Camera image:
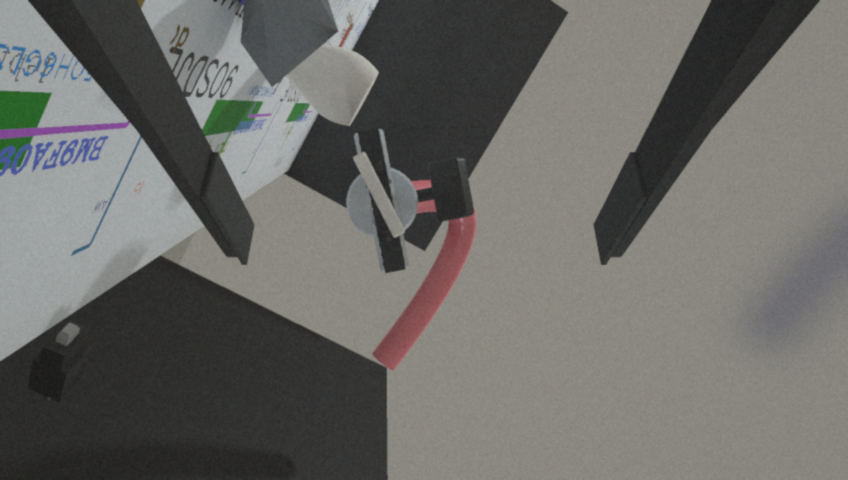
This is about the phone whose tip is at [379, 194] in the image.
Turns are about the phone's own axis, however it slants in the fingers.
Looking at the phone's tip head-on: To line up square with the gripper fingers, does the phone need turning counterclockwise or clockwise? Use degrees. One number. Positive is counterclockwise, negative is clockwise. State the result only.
-16.1
